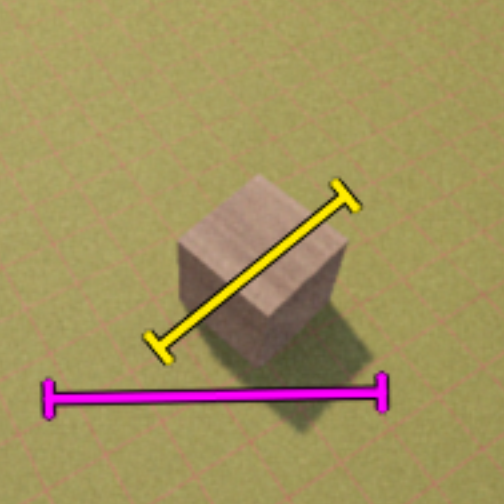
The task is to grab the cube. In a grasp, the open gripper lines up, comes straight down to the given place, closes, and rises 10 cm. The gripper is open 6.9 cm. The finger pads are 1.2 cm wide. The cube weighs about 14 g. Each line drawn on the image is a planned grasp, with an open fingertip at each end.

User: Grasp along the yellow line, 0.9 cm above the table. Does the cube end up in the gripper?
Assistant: Yes.
